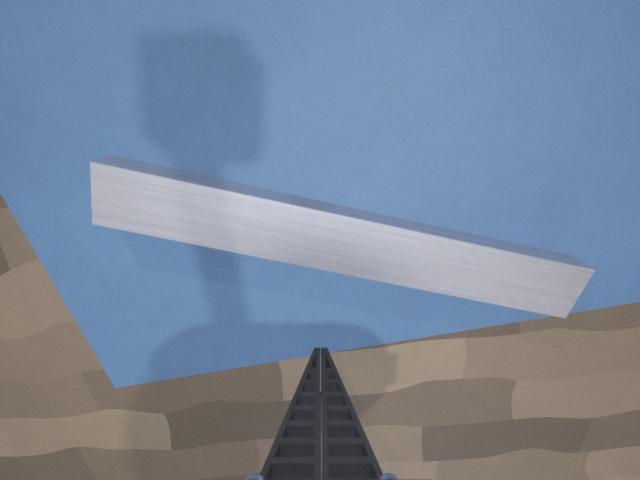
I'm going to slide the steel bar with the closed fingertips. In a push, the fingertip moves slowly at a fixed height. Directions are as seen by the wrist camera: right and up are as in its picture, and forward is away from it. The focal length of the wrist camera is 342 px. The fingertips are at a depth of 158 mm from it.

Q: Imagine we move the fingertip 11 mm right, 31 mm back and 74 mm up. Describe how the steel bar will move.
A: It slides, and turns clockwise by about 15° (seen from above).

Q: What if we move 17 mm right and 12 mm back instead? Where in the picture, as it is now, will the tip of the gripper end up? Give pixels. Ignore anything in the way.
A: [361, 364]

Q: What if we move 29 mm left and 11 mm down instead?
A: [257, 377]

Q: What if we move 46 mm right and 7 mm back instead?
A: [425, 359]

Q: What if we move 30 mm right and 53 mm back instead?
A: [420, 413]

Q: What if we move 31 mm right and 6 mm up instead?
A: [388, 341]
